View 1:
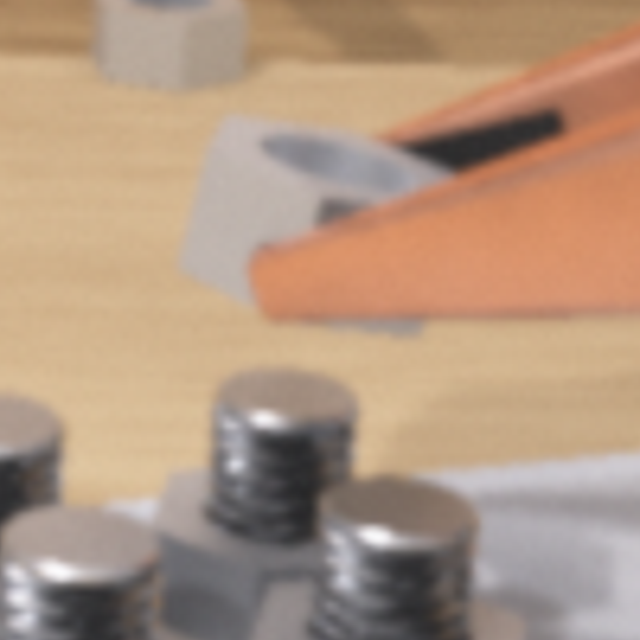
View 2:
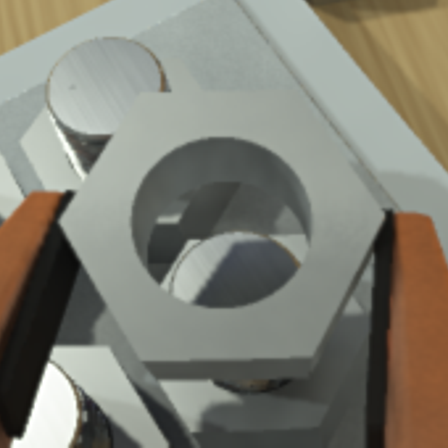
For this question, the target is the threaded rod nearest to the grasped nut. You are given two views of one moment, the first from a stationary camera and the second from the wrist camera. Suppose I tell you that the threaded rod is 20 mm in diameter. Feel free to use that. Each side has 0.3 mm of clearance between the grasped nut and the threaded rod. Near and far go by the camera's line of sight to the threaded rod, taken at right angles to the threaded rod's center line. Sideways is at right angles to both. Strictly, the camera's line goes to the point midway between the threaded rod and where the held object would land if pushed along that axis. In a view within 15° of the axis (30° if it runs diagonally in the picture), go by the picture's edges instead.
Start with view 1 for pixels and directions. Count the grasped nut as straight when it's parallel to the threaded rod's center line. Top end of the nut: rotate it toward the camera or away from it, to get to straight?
Toward

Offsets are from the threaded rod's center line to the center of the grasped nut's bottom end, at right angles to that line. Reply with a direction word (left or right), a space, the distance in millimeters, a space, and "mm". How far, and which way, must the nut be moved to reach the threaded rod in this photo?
left 1.5 mm

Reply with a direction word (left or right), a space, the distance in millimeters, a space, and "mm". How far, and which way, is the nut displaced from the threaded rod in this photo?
right 1.5 mm

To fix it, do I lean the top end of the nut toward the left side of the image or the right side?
Left side
